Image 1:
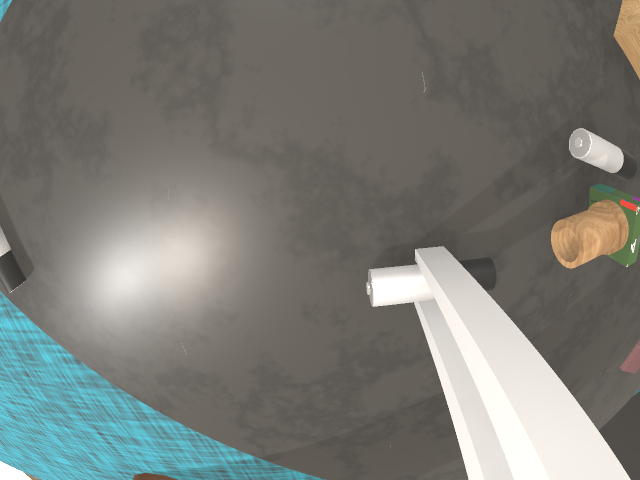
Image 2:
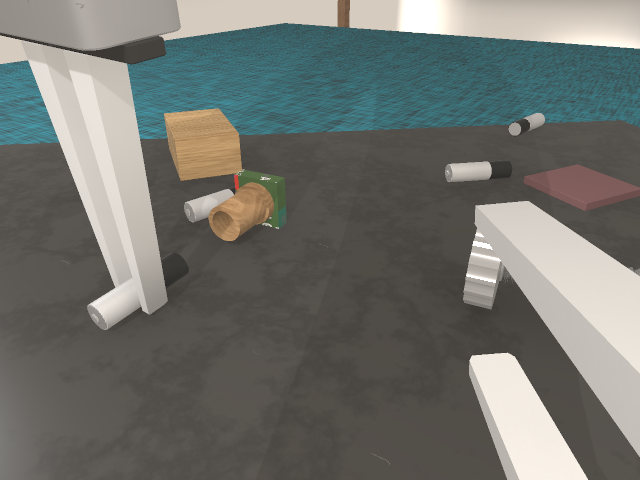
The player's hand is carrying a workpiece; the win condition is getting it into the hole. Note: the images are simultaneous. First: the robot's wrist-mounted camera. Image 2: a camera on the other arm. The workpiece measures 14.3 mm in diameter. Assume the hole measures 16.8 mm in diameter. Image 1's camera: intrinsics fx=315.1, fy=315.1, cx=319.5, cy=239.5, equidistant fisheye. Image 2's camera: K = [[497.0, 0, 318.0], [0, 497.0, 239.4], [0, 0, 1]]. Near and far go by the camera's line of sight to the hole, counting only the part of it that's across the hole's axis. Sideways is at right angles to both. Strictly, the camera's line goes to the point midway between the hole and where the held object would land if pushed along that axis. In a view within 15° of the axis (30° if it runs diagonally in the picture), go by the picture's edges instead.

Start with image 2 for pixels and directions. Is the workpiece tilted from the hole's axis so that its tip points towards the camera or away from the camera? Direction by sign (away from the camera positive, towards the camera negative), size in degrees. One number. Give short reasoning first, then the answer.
Tip at [179, 263]
50 mm back along its center line: [96, 317]
If it were straight, that would be at [105, 316]
The difference has a component of 9.2 px away from the camera
At about 1.12 px/mm, that's 9.2 / 1.12 = 8.2 mm
Its tail end leans asin(8.2 / 50) = 9° that way, so its tip points towards the camera
Answer: -9
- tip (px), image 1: [489, 273]
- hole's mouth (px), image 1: [566, 244]
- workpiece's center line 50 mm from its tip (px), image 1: [370, 288]
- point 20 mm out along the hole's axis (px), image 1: [535, 256]
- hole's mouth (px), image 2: [224, 224]
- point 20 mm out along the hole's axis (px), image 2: [202, 238]
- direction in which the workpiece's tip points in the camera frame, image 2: [0.58, -0.47, 0.67]
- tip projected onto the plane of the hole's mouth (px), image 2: [227, 229]
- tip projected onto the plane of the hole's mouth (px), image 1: [561, 246]
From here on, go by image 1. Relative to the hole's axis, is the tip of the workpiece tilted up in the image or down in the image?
down
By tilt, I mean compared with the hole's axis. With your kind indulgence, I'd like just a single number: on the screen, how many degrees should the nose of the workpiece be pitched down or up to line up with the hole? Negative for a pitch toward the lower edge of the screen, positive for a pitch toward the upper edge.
+10°
